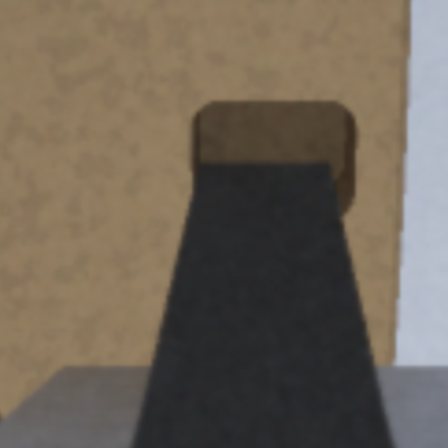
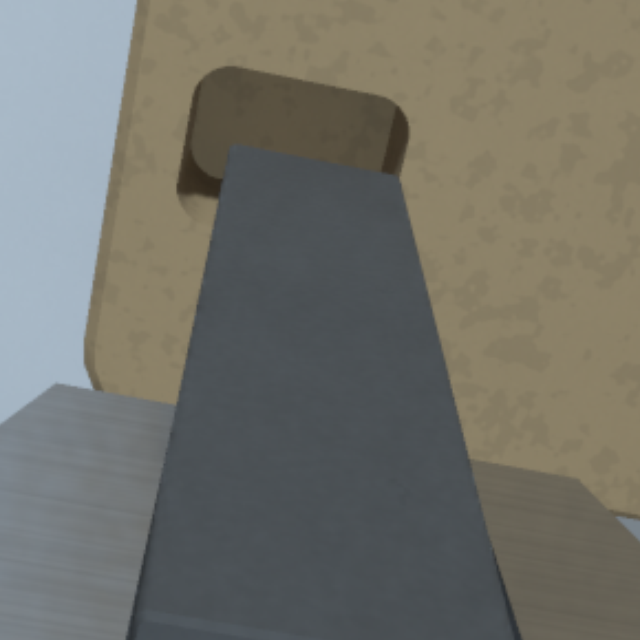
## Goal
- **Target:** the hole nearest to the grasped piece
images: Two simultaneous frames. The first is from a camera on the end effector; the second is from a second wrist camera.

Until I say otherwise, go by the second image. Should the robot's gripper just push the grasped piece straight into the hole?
Yes. It's lined up and straight, so slide it straight in.
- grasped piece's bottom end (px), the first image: (264, 202)
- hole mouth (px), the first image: (273, 162)
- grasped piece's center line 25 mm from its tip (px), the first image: (263, 274)
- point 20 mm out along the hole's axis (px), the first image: (275, 203)
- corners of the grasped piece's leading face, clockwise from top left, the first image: (198, 161), (330, 161), (328, 243), (200, 243)
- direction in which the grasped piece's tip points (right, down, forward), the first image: [0.00, -0.35, 0.94]
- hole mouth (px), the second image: (292, 161)
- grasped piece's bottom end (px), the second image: (304, 212)
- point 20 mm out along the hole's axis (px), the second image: (290, 216)
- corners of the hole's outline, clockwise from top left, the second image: (199, 58), (417, 103), (380, 259), (170, 218)
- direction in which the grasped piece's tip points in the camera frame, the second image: [0.00, -0.36, 0.93]
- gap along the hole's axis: 19 mm
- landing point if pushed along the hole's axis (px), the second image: (305, 161)
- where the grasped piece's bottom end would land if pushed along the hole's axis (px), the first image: (264, 163)
